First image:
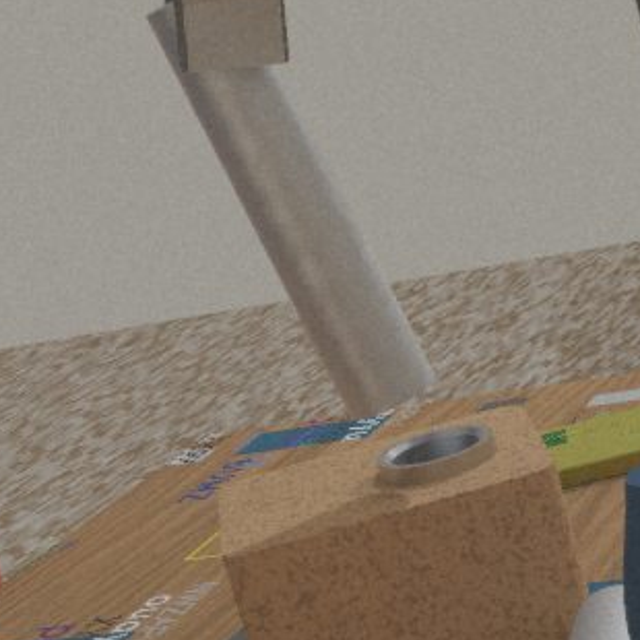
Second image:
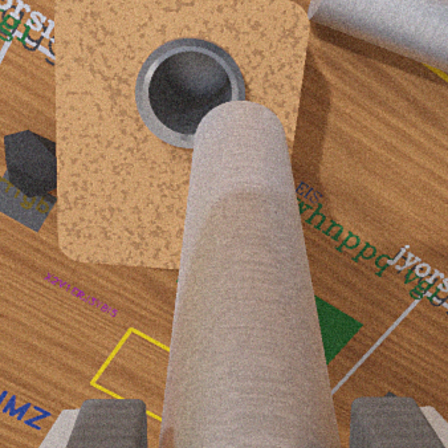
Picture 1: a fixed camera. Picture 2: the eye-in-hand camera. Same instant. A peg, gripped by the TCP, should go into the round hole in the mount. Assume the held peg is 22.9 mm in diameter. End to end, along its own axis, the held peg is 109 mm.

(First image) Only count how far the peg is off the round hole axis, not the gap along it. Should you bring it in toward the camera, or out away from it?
Out away from it
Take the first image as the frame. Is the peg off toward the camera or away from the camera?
toward the camera
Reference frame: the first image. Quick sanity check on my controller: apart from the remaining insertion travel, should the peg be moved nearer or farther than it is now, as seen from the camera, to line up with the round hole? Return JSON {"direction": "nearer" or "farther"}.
{"direction": "farther"}
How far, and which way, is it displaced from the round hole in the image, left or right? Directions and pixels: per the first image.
6.8 mm left
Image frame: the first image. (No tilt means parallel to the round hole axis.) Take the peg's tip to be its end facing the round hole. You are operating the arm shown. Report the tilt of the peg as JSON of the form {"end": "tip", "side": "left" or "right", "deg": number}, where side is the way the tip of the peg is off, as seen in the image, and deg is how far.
{"end": "tip", "side": "right", "deg": 11}
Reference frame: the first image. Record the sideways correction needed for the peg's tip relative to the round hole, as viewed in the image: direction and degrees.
Left, 11°
